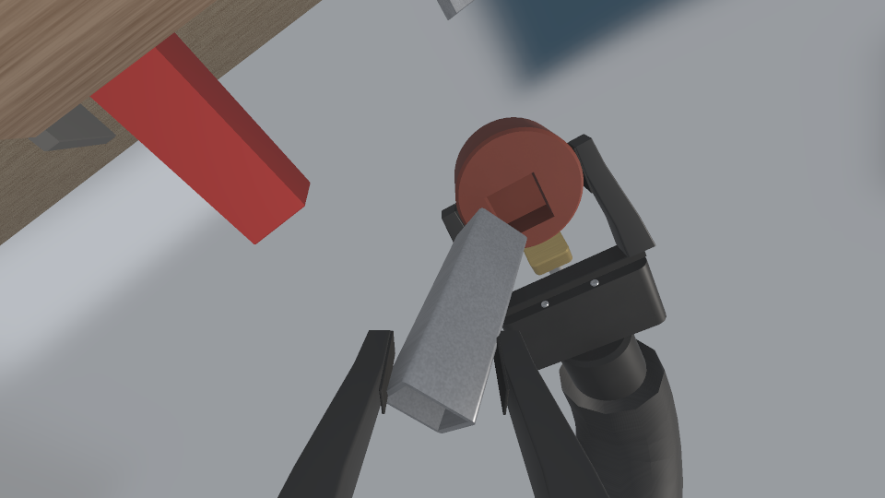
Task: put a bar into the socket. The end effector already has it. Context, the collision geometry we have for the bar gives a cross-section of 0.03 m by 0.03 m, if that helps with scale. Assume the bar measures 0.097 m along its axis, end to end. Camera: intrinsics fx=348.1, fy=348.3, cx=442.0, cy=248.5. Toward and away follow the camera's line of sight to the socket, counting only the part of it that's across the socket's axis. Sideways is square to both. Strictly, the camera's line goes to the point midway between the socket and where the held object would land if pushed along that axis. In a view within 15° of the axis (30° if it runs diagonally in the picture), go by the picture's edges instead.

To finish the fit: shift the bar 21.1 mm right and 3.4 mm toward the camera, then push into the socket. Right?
No. Tilt the bar's rear end 24 degrees right and 9 degrees toward the camera, pivoting on its tip. Roll it 29 degrees clockwise, as seen from its rear end. Then make that move, and push it straight in.
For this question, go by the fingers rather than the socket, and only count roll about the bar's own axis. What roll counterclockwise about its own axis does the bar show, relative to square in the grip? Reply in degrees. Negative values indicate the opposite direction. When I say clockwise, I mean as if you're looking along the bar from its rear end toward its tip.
-27
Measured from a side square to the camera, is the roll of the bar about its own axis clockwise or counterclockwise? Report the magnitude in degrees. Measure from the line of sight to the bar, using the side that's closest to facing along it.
17 degrees clockwise
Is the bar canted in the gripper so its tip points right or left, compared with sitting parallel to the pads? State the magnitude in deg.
20 degrees right
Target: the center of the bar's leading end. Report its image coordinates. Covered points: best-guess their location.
[490, 238]
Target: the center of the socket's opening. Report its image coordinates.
[519, 207]
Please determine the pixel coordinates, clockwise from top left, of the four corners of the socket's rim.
[484, 198], [533, 172], [554, 216], [507, 239]
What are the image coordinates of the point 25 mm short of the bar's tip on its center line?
[477, 270]
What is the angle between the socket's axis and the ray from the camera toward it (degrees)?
24
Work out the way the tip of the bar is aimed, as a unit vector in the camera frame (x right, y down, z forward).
[0.34, -0.67, 0.65]
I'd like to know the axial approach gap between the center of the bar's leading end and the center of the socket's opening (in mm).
17.5
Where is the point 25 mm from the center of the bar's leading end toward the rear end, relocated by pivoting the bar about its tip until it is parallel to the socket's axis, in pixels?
[495, 260]
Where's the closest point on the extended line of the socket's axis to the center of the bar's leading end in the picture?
[525, 219]
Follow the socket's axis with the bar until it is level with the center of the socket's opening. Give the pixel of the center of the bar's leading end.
[486, 224]
